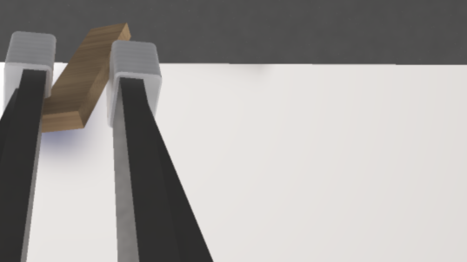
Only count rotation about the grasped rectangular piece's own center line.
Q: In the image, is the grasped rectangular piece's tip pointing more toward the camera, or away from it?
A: Away
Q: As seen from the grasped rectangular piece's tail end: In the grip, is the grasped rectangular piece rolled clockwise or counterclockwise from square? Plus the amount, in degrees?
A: 23° counterclockwise
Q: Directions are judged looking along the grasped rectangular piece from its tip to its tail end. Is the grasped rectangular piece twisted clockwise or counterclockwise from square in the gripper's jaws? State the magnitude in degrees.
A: 23° clockwise
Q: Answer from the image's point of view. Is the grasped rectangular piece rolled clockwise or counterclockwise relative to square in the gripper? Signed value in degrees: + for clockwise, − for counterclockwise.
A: -23
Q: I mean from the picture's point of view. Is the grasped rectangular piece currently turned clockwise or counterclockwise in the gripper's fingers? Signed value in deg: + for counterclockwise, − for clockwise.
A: 23
